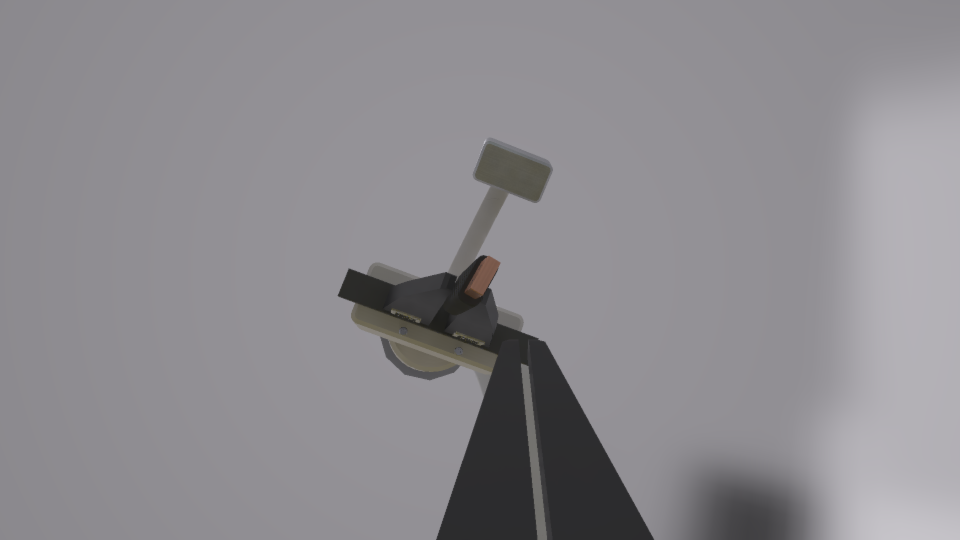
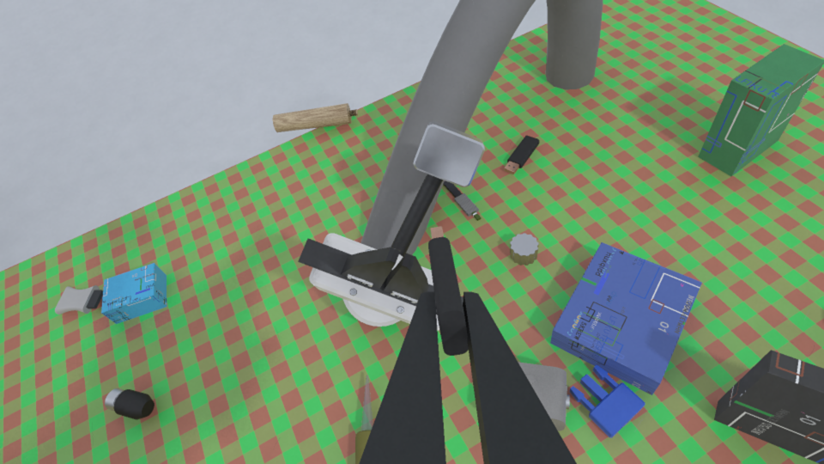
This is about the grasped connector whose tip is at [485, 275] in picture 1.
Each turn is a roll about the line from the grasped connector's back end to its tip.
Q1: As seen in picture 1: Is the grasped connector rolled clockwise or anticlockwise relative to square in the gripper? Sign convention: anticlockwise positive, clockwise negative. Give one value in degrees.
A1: -10
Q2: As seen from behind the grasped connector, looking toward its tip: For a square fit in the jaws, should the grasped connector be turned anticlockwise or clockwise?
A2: clockwise
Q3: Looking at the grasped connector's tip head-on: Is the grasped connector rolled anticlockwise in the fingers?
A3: no
